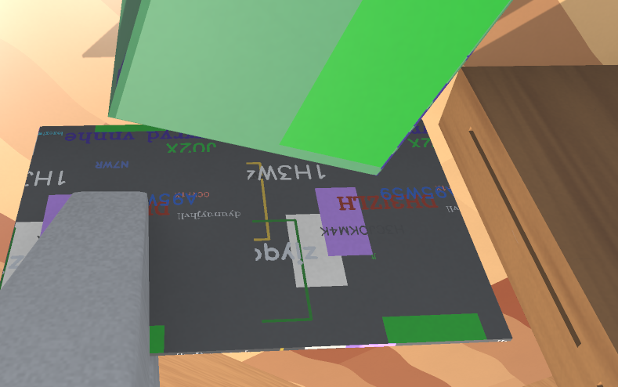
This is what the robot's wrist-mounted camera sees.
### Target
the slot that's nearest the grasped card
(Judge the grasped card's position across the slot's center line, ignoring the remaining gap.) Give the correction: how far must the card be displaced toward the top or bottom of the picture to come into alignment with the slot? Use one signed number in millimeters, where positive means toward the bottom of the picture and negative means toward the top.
+1.8 mm

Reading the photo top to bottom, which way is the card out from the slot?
Toward the top

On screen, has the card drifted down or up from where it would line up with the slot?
Up

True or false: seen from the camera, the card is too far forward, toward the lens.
True

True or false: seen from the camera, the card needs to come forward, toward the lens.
False
